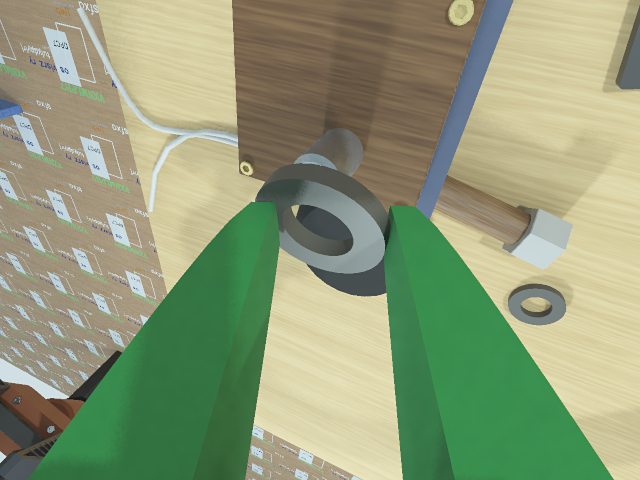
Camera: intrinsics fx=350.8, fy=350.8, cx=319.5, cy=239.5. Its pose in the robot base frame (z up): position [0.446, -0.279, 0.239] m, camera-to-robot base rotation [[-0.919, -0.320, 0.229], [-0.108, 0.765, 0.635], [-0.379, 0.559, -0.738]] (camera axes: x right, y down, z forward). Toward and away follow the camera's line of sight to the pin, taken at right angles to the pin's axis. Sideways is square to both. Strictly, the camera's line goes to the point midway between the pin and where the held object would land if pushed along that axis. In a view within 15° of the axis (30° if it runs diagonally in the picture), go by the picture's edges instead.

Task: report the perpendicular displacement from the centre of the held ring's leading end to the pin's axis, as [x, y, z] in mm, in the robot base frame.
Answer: [11.3, 1.6, 0.0]
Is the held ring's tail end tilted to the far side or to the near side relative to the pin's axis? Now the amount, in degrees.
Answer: Far side, 14°
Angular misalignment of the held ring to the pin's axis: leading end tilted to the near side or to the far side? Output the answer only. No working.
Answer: Near side
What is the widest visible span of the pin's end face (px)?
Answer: 43 px
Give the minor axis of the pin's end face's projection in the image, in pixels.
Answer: 34 px
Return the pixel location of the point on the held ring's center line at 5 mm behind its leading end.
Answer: [318, 229]
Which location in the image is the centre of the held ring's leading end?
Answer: [325, 216]
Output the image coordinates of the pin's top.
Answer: [313, 181]
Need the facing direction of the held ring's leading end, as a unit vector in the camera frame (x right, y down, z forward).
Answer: [0.37, -0.76, 0.54]
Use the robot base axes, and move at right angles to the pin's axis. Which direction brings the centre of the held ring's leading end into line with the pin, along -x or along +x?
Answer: +x
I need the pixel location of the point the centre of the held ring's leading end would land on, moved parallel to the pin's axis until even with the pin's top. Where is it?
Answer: [345, 187]
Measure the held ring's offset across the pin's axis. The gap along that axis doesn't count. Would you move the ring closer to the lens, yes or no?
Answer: No
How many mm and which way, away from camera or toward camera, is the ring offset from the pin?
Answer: 6.5 mm toward the camera.
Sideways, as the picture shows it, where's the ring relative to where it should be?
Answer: Too far right
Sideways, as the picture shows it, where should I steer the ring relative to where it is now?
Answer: Further left
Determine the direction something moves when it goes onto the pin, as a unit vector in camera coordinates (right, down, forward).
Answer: [0.38, -0.56, 0.74]
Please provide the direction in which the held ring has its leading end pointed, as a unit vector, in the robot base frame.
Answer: [0.03, -0.28, -0.96]
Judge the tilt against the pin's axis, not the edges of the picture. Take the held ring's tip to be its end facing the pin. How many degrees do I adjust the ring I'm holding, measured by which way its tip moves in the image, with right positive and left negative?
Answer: 9°
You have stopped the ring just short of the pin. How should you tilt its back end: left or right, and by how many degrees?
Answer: Left, 9°
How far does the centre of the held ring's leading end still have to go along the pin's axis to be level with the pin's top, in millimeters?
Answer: 18.2 mm
